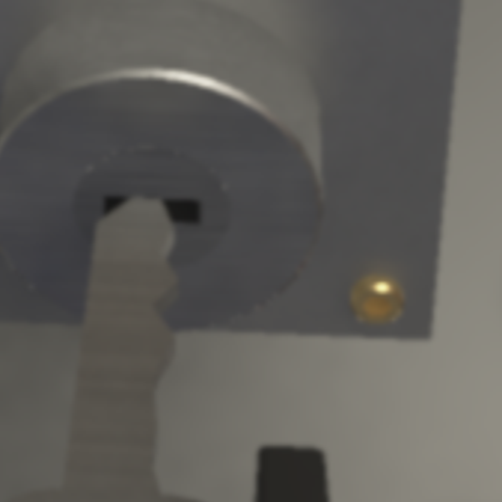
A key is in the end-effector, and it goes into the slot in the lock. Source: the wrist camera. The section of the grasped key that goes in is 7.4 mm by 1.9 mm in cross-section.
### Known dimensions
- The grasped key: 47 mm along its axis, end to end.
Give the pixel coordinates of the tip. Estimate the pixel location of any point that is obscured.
(146,207)
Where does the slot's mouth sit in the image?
(151,209)
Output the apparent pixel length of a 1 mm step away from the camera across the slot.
9.1
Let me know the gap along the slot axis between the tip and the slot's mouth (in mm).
6.5 mm
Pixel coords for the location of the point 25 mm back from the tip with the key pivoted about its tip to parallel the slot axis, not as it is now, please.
(121,454)
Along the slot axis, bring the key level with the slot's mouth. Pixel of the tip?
(151,154)
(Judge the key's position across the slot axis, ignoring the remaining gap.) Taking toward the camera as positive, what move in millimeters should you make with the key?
-6.0 mm
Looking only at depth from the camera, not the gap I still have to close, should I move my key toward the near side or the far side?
Toward the far side.
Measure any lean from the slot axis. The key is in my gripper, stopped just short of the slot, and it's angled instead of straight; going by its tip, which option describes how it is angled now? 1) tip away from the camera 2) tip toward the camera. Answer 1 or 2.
2
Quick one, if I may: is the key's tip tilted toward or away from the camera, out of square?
Toward
